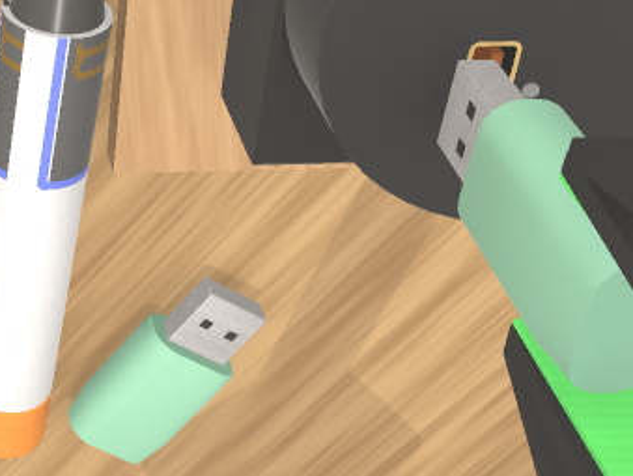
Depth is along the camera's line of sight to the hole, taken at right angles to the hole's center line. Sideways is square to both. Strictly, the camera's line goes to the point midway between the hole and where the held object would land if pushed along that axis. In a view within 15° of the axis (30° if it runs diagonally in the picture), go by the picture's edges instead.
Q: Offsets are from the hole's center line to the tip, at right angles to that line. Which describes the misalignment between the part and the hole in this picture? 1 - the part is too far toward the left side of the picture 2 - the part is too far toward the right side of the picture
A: 1
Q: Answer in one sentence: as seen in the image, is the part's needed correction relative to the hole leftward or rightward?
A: Its needed correction is rightward.
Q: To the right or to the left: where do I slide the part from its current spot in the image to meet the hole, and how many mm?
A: To the right, 2.6 mm
